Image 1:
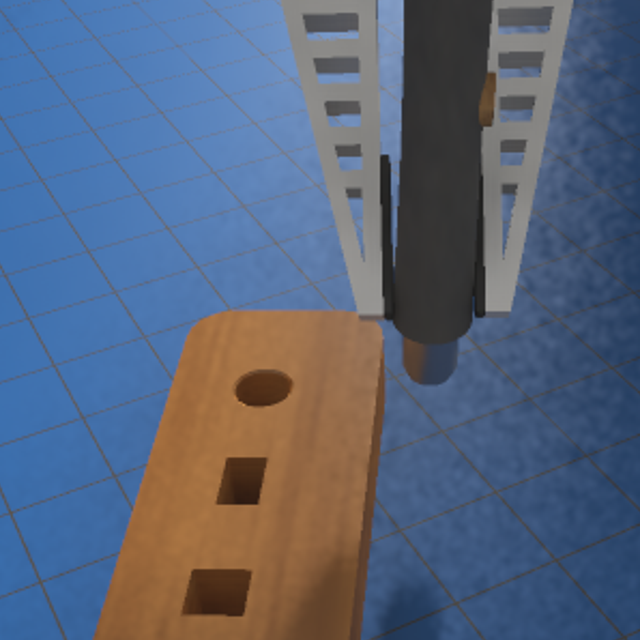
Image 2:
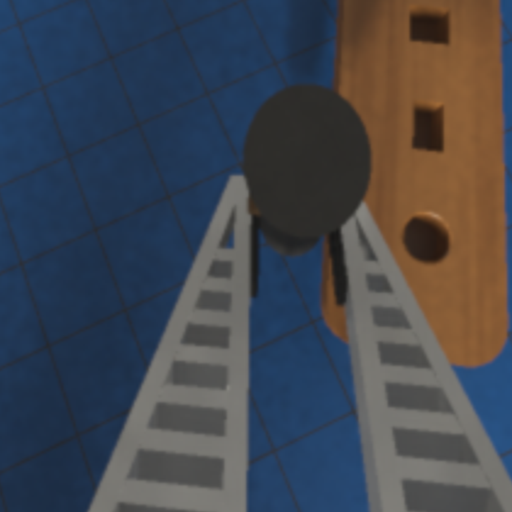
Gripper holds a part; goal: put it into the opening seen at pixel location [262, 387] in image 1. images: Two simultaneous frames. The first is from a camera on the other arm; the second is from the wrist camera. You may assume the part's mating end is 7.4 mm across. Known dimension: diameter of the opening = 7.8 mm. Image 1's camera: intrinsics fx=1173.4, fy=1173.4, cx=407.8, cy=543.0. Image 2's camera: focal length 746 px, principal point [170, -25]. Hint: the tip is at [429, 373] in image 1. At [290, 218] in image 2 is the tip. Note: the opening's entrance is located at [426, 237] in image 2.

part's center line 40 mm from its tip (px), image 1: [444, 83]
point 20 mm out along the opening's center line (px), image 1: [244, 261]
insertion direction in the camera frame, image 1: [0.03, 0.70, 0.71]
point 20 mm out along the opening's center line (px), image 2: [461, 231]
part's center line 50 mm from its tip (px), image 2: [299, 184]
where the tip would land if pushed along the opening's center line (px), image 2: [289, 219]
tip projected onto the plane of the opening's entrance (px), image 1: [429, 388]

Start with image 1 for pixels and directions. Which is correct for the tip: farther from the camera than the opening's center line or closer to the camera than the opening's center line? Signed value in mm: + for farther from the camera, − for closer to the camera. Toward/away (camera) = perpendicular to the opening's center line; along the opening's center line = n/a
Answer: -3

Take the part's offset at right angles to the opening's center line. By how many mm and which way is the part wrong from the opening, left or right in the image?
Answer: 23 mm right

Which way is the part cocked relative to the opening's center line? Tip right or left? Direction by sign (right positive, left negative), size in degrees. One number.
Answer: -3.4

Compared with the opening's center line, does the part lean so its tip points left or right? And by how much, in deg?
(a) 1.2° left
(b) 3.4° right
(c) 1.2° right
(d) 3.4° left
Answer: d

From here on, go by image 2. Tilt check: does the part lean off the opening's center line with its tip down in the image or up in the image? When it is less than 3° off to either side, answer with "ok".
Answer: ok

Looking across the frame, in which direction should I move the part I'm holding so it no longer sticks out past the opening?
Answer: To the right.
